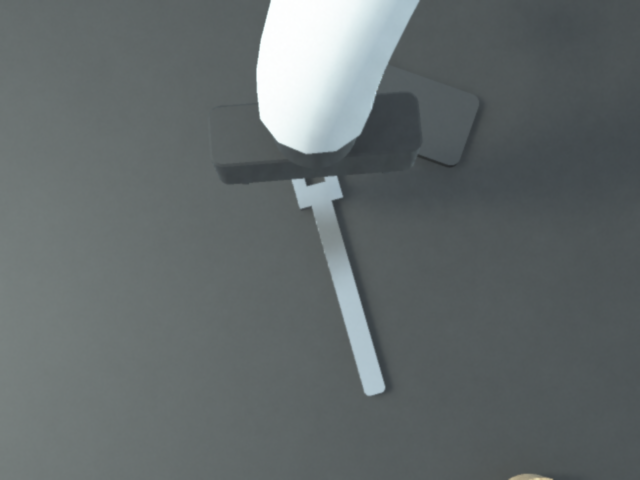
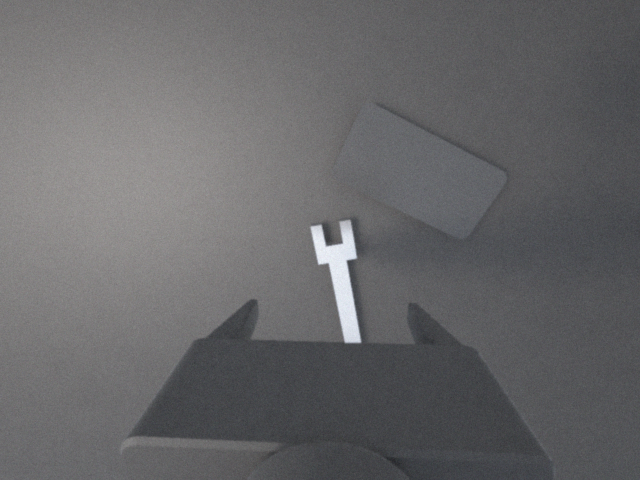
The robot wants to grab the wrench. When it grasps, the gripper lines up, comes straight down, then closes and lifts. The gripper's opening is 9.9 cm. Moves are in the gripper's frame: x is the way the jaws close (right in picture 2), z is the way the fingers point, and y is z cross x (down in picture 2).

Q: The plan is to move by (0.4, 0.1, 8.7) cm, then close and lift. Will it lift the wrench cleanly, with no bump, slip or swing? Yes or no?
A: No

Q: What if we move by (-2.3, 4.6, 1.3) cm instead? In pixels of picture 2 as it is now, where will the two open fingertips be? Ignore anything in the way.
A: (238, 348) and (366, 352)

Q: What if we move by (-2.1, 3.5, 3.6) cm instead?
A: (247, 318) and (366, 321)
